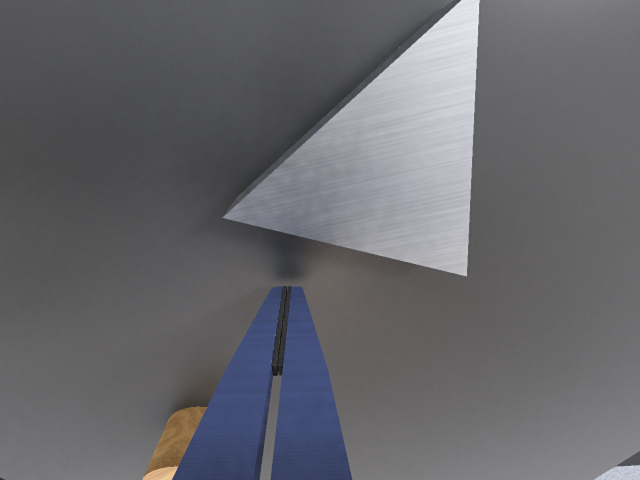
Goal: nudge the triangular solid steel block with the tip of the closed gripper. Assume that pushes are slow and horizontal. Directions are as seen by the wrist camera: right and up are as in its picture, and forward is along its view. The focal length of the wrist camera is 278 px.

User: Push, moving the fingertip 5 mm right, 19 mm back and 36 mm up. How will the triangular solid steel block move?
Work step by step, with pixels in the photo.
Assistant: The push goes from (287, 290) to (295, 184).
In the photo, it goes mostly up.
The center of mass is at (377, 174).
The push's line passes left of the center of mass.
Pushing up, left of the center of mass, turns it clockwise.
Answer: It slides, and turns clockwise by about 20° (seen from above).

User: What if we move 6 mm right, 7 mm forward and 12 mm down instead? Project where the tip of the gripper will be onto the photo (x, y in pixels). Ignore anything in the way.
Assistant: (304, 316)

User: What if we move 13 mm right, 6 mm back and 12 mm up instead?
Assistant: (321, 260)
